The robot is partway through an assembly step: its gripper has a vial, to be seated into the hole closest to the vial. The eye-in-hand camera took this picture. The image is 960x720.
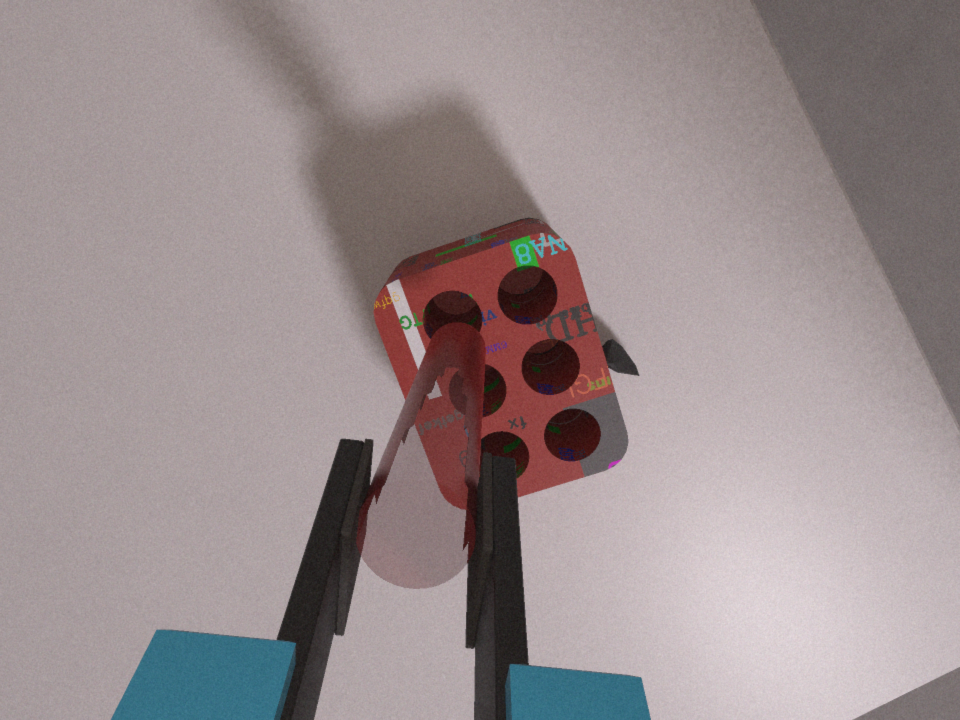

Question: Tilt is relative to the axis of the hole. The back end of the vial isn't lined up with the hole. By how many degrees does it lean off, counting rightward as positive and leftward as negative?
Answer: -2°

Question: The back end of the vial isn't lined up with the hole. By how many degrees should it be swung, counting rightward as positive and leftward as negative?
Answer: +2°

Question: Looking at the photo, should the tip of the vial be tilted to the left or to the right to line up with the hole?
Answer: To the left.

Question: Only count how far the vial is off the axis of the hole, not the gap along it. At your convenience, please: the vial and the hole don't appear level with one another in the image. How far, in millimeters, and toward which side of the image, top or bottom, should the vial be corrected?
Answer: Toward the top, 3 mm

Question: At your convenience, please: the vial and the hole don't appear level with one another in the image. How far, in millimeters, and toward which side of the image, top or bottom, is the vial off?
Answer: Toward the bottom, 3 mm

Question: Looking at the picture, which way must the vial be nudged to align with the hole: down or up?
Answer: Up

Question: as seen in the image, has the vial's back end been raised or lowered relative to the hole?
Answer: it's been raised.

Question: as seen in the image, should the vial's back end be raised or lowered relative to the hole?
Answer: it should be lowered.

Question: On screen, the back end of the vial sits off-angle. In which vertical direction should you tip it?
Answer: Down

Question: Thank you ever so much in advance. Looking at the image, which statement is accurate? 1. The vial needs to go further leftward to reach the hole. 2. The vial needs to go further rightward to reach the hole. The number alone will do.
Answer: 1
